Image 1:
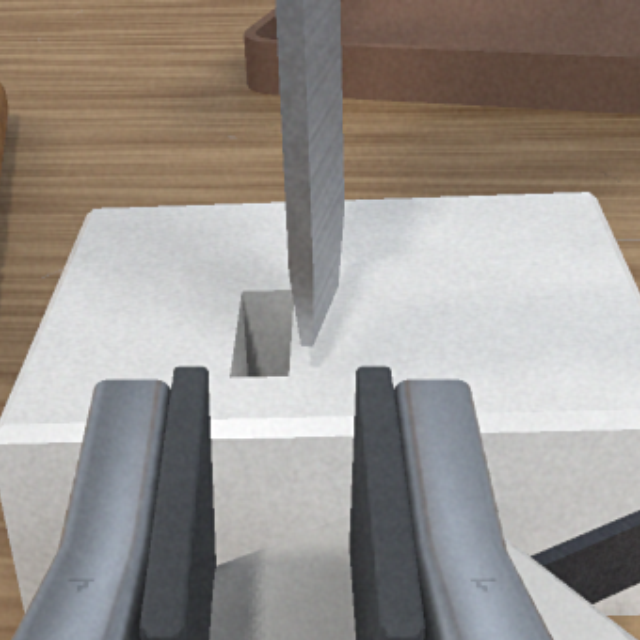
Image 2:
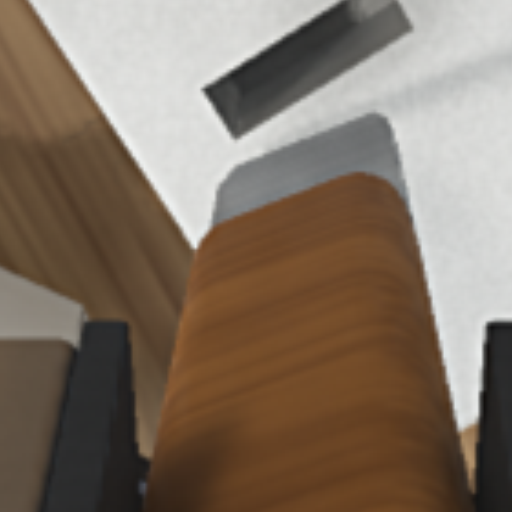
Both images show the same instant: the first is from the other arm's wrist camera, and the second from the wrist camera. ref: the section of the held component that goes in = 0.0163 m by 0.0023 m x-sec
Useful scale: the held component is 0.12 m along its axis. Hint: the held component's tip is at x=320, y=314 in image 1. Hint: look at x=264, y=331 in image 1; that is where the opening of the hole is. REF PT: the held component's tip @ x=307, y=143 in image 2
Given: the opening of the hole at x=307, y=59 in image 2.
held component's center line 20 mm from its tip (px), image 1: x=313, y=115
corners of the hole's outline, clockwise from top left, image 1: x=241, y=291, x=294, y=289, x=289, y=376, x=229, y=377
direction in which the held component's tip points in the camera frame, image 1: [0.05, 0.82, 0.57]
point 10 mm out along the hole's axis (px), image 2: x=307, y=80
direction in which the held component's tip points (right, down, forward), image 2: [0.00, -0.42, 0.91]
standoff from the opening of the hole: 3.5 mm
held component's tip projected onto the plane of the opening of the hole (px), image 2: x=307, y=135
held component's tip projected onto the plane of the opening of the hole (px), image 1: x=321, y=346

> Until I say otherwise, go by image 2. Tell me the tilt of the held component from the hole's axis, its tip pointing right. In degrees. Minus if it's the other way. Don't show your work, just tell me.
0

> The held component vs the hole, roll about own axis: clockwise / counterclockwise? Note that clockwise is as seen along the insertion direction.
clockwise

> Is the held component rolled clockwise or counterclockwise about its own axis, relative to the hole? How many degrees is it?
clockwise, 10°

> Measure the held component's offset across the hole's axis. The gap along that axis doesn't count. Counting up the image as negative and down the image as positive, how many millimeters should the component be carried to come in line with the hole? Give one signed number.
-7.1 mm
